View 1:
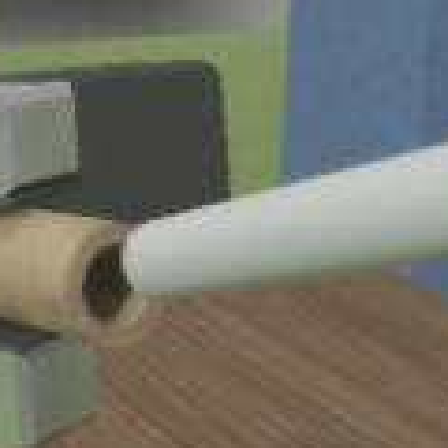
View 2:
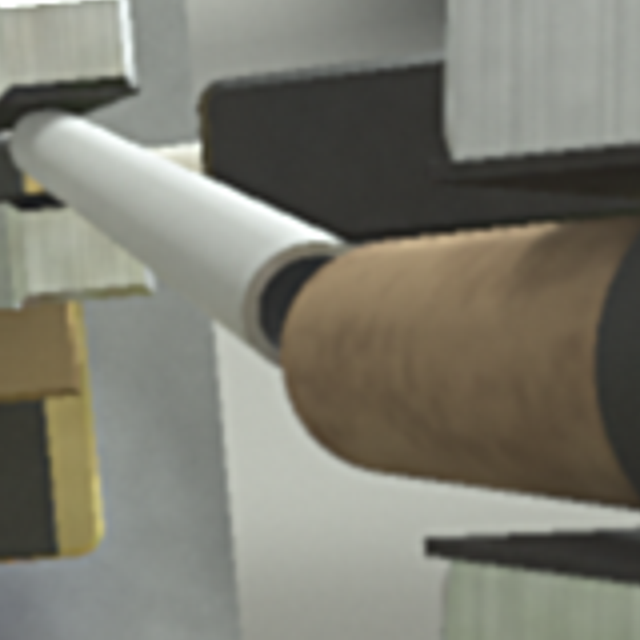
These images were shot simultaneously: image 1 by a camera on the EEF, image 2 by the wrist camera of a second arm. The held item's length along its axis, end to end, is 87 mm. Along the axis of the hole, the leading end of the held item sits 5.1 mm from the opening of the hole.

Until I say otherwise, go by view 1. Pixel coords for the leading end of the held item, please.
[161, 261]

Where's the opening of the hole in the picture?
[117, 285]

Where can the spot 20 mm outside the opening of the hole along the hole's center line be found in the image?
[258, 315]

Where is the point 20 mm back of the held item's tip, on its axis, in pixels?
[268, 239]

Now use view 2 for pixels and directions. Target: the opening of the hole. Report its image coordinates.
[395, 359]

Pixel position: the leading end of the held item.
[314, 308]

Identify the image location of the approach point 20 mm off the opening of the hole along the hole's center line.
[214, 355]

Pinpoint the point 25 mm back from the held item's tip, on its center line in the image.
[195, 235]

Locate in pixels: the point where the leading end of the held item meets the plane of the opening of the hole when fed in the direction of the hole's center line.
[367, 306]

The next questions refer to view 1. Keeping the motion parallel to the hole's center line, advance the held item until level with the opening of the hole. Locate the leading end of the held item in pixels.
[128, 255]

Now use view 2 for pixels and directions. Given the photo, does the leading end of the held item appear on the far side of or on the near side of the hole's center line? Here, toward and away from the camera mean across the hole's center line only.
near side

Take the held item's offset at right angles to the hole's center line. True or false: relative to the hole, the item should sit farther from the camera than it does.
True

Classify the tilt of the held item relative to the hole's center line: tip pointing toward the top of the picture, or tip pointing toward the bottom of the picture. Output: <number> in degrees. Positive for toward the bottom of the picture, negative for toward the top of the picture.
12

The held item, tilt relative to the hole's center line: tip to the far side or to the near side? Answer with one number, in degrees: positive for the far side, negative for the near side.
-10

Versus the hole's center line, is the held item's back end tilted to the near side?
no

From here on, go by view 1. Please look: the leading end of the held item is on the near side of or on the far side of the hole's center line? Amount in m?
far side, 0.001 m
